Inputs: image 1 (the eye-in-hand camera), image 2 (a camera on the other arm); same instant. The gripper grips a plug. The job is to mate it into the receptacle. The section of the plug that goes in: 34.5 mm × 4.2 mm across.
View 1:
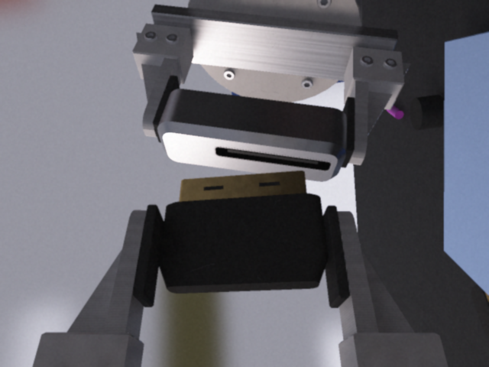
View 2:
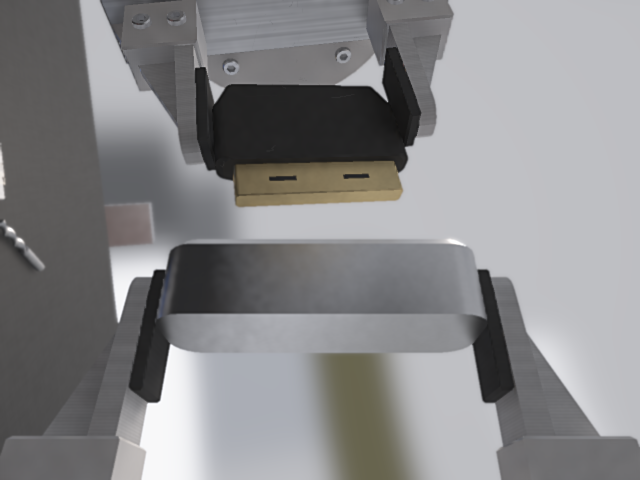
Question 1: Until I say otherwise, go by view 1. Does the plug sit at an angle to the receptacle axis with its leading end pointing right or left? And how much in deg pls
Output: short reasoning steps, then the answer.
Leading end at (242, 178)
30 mm back along its center line: (241, 285)
If it were straight, that would be at (221, 284)
The difference has a component of 20.2 px right
At about 4.24 px/mm, that's 20.2 / 4.24 = 4.8 mm
Its rear end leans asin(4.8 / 30) = 9° that way, so its leading end points left
Final answer: Left, 9°

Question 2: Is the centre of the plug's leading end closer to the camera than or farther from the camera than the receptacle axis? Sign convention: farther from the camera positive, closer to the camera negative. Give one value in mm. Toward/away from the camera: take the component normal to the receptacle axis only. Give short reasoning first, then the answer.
View 1: leading end at (242, 178), receptacle at (272, 158)
View 2: leading end at (321, 198), receptacle at (284, 255)
Let g be the gap along the axis, d the offset away from view 1's camera, and s the offset to the right in view 1
s ≈ -7.5 mm
In view 1 it looks 6.6 mm out along the axis: 0.81 g + 0.59 d + 0.03 s = 6.6
In view 2 it looks 11.8 mm out along the axis: 0.86 g - 0.5 d - 0.07 s = 11.8
Solving: g = 11.0 mm, d = -3.6 mm
Final answer: -3.6

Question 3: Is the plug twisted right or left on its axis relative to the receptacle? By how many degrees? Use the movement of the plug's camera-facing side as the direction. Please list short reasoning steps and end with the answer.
Across its leading end, its midline runs from (182, 182) to (304, 173)
Matched to the receptacle, that would run from (180, 178) to (304, 178)
So it's rolled about 8° left
Final answer: Left, 8°

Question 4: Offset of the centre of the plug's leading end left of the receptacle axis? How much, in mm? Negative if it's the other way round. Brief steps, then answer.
Leading end at (242, 178), receptacle at (272, 158)
Gap along the axis ≈ 10.9 mm
Pushed straight in, it lands at (248, 147)
Its miss has a component of 25.2 px left
Scale that way ≈ 3.34 px/mm
Offset = 25.2 / 3.34 = 7.5 mm
Final answer: 7.5

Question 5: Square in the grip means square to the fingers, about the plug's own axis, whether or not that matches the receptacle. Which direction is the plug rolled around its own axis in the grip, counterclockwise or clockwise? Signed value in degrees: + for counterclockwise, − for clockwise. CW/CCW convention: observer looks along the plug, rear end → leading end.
8

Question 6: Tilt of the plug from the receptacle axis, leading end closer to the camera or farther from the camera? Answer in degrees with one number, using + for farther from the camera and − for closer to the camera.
1

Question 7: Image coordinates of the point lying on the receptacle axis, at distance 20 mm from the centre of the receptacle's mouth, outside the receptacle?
(263, 217)

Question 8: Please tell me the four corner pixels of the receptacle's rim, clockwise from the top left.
(214, 146), (331, 162), (328, 171), (215, 155)

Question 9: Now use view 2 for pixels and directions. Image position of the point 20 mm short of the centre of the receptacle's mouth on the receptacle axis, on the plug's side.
(288, 176)

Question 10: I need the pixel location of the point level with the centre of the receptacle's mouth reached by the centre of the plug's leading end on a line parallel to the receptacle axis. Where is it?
(321, 244)
